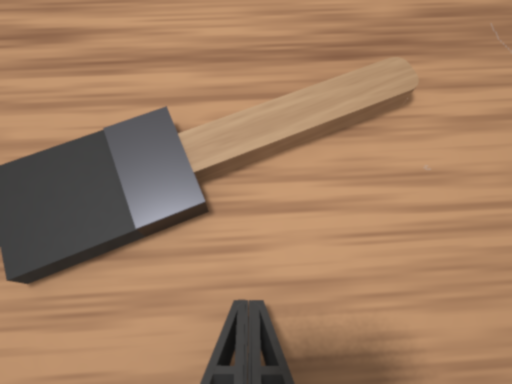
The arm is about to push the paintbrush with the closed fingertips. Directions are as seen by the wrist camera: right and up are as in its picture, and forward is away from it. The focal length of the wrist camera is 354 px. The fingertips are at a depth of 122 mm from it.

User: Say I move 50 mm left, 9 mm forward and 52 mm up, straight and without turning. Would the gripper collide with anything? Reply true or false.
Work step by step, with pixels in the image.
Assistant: Path of the gripper's tip: (248, 315) to (114, 167)
Height above the table: 6 mm to 14 mm
After 43 mm, a finger hits the paintbrush at (152, 221).
Answer: true
